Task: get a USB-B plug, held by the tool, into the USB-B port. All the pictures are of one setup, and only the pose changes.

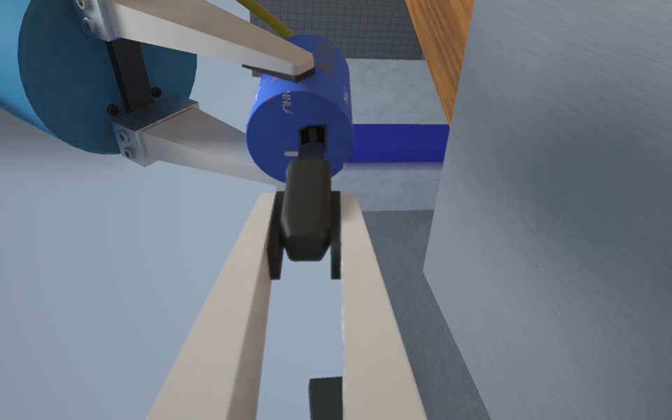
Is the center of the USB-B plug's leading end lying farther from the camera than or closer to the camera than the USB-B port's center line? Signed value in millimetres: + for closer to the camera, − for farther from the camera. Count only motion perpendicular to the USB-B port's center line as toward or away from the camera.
0.0

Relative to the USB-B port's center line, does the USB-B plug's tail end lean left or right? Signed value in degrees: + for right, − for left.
0

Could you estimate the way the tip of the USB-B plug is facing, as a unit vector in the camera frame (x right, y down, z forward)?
[0.00, -0.61, 0.79]

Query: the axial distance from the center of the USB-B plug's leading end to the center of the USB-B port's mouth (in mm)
9.0 mm

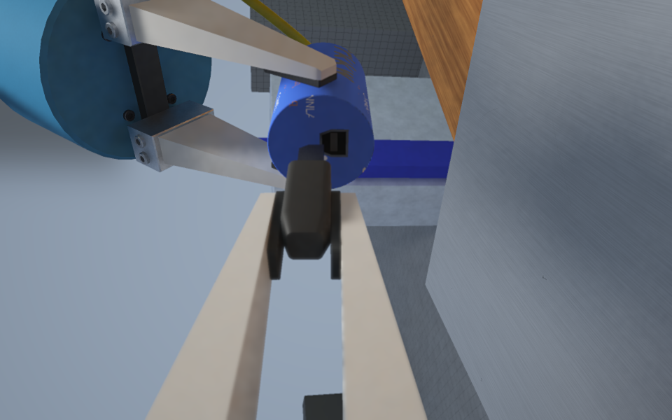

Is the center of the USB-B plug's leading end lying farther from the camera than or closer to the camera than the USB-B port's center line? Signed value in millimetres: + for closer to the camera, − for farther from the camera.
0.5

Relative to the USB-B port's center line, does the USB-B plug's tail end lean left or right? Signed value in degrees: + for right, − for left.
0

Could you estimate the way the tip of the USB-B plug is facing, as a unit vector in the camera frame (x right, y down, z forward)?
[0.00, -0.59, 0.81]

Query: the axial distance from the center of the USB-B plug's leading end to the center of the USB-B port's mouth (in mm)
9.4 mm

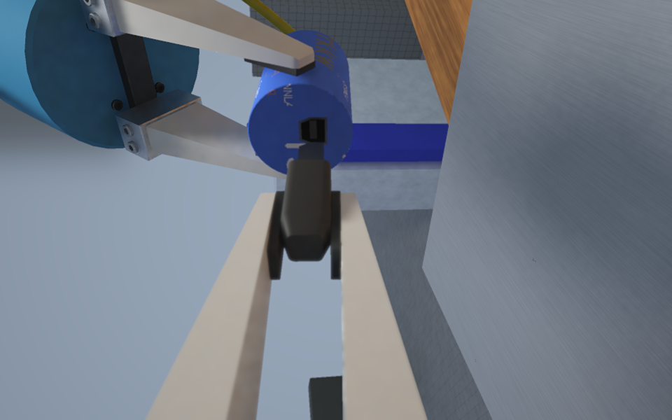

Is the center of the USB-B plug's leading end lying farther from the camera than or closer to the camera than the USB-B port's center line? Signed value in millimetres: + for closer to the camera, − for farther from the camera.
0.1

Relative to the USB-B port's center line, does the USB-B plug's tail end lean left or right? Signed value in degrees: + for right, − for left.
0

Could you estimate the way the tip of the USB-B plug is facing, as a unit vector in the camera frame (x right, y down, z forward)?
[0.00, -0.61, 0.79]

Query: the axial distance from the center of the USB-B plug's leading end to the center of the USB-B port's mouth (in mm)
14.2 mm

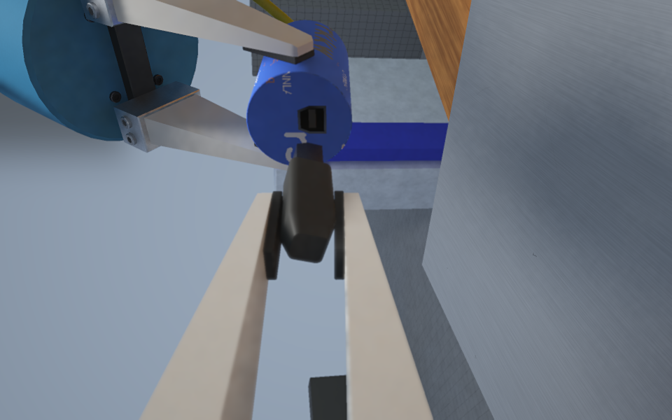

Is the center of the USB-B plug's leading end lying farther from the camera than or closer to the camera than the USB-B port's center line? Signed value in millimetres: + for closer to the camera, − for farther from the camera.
-3.3

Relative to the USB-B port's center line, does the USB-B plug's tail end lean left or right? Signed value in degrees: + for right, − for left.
3

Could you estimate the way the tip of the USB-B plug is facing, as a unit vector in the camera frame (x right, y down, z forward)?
[-0.06, -0.61, 0.79]

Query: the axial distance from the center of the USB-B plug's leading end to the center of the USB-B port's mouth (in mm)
15.4 mm

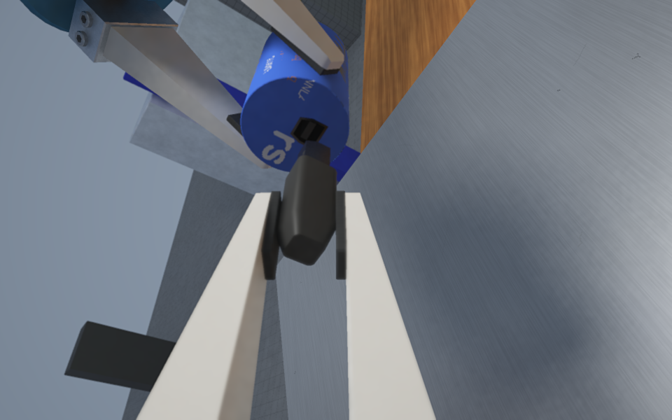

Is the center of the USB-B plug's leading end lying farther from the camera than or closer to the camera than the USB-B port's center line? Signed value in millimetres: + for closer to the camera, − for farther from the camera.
-0.6

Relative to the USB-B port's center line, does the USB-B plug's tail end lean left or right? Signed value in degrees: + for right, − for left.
0

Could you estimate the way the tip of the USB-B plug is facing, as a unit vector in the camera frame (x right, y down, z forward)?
[0.01, -0.63, 0.77]

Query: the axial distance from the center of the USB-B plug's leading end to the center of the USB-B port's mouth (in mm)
10.4 mm

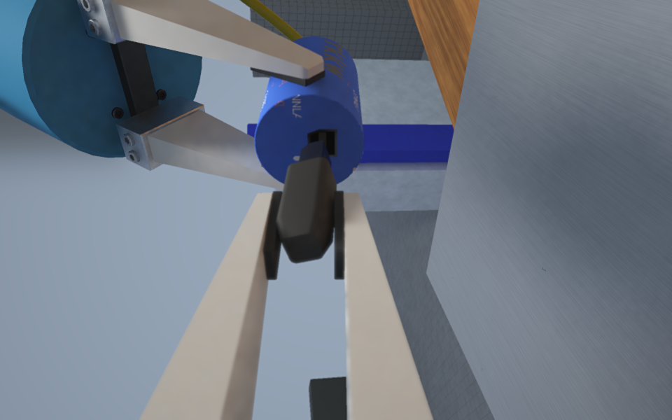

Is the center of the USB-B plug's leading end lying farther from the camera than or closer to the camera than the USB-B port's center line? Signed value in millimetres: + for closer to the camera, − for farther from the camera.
-0.2

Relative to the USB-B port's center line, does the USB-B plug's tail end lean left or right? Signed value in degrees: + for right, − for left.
-2

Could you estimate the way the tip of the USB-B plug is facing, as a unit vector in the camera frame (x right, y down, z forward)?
[0.04, -0.61, 0.79]

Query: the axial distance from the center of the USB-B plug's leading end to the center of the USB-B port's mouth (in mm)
6.0 mm
